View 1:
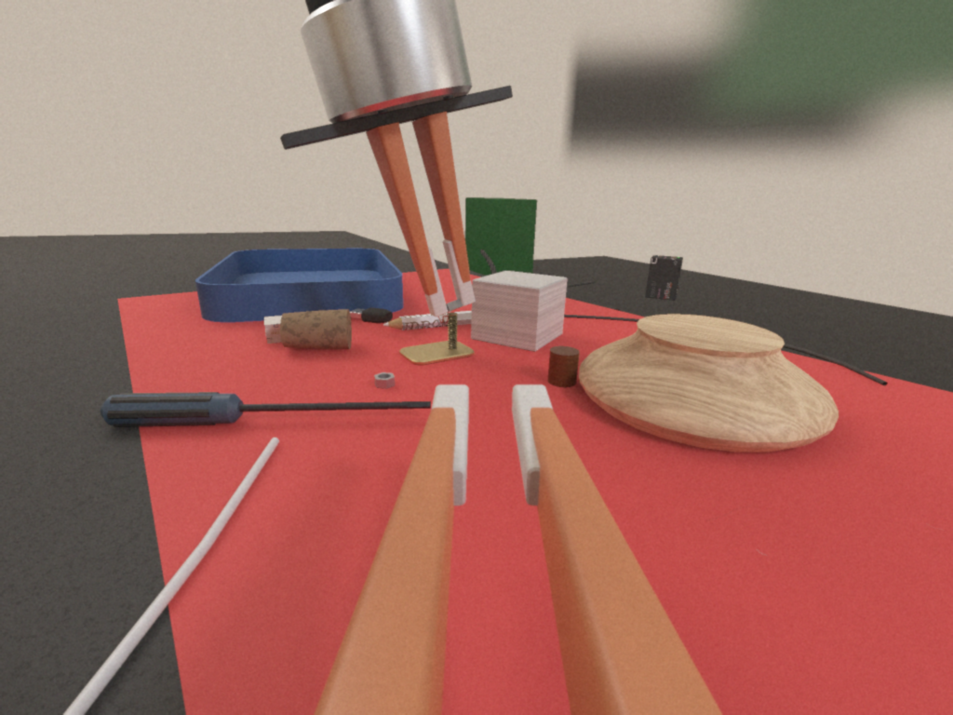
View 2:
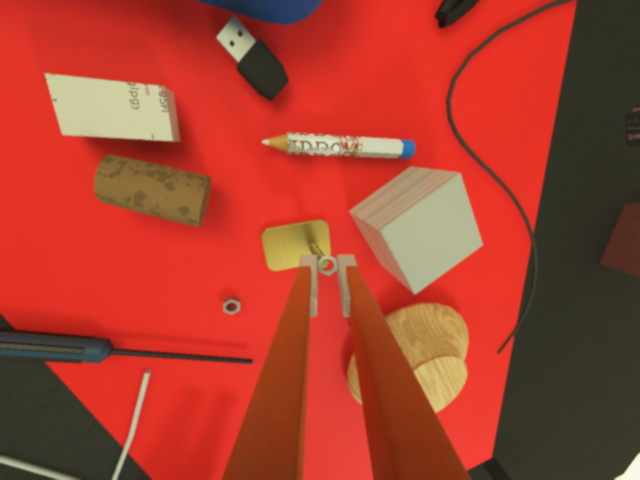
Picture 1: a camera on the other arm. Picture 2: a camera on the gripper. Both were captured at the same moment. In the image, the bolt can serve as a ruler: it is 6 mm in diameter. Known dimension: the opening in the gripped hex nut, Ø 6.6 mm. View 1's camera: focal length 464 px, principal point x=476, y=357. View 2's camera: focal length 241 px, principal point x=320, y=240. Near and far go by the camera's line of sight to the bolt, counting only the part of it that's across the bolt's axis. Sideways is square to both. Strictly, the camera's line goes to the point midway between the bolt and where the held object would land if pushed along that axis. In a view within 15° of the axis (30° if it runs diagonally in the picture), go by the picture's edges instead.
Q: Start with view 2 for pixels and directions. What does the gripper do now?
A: Tilt the gripped hex nut's rear end 26° to the far side, pivoting on its leading end. Shift the gripped hex nut 1.4 mm left. Then push it straight on.
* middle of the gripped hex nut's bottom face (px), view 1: x=454, y=309
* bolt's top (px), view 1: x=452, y=313
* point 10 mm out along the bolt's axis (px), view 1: x=452, y=297
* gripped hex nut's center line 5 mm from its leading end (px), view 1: x=451, y=301
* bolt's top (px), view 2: x=323, y=263
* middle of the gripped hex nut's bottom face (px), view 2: x=327, y=264
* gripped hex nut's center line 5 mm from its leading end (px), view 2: x=327, y=265
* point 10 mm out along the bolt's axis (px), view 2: x=329, y=272
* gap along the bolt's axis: 2.2 mm
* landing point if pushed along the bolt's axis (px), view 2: x=326, y=262
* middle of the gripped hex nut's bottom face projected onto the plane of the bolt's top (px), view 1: x=454, y=313

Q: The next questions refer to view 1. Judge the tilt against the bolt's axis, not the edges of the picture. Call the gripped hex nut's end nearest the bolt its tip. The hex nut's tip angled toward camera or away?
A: toward

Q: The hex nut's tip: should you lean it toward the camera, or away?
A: away
